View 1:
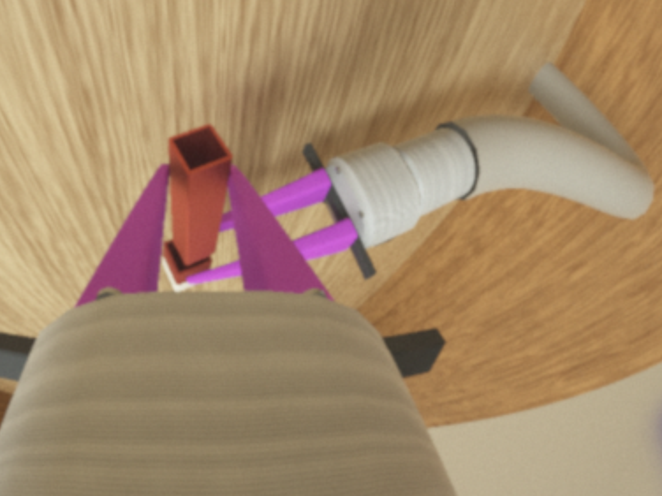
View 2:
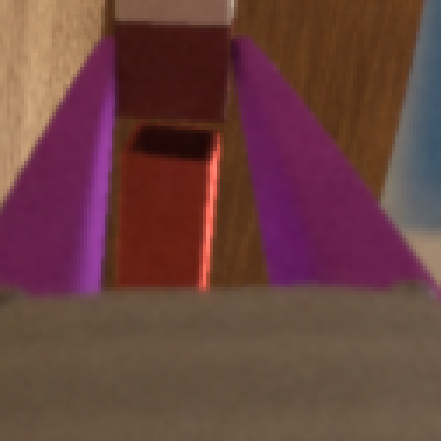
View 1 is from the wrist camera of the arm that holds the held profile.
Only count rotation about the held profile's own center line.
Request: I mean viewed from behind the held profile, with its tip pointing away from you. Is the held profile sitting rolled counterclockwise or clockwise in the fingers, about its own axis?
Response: Counterclockwise
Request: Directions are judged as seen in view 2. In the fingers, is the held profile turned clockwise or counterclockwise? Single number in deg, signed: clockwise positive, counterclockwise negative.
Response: 27
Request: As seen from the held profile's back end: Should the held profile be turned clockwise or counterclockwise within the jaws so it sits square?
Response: Clockwise
